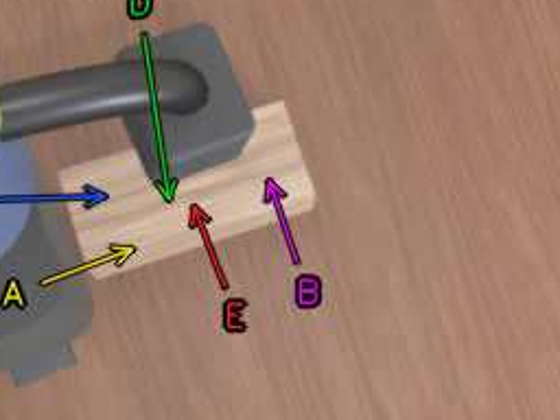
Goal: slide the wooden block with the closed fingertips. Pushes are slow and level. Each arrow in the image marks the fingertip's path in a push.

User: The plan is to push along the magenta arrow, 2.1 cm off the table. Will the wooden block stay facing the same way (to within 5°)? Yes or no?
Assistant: No
